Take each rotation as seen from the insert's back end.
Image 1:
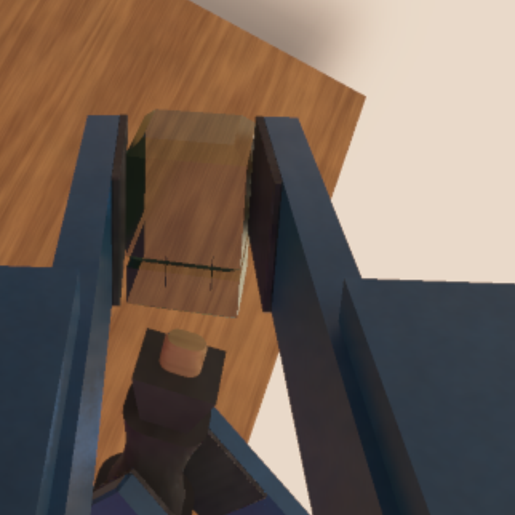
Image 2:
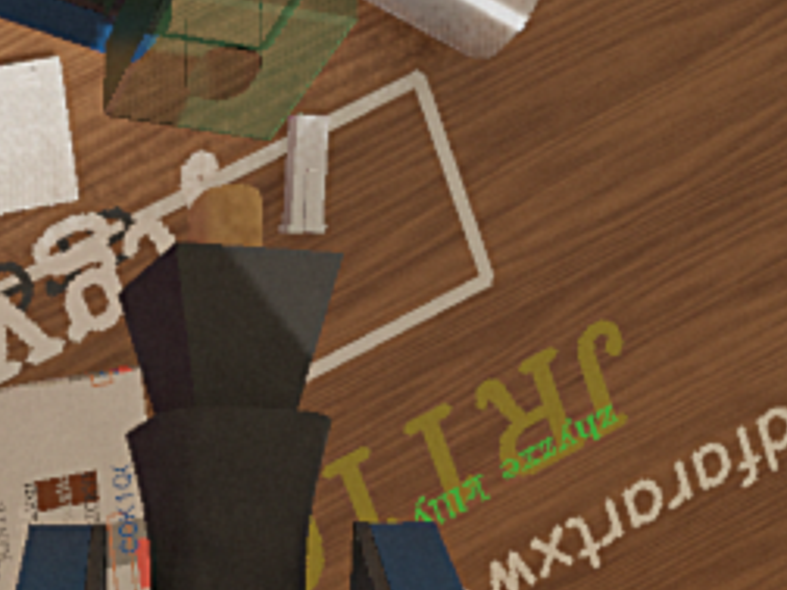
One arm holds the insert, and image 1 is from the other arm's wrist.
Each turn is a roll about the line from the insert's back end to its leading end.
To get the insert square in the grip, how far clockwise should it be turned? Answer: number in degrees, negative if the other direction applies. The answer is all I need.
-18
